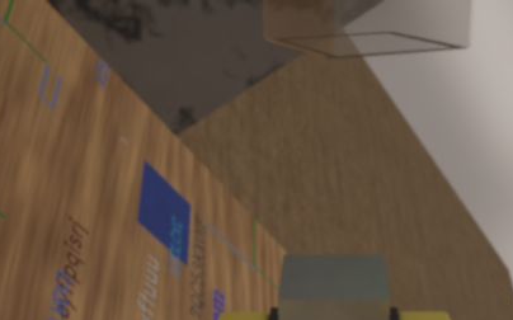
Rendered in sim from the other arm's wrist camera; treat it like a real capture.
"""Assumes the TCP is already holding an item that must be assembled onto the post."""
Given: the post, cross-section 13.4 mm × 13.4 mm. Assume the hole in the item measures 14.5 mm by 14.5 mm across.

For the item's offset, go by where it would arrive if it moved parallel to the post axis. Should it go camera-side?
Yes.
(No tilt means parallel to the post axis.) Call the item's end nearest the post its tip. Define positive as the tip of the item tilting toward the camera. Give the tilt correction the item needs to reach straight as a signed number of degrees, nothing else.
-3.2
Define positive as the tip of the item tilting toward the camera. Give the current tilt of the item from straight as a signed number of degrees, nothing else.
3.2
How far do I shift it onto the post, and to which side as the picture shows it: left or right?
3.5 mm to the left
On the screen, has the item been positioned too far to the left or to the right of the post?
It has been positioned too far to the right.
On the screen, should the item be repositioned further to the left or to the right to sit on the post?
It should be repositioned further to the left.
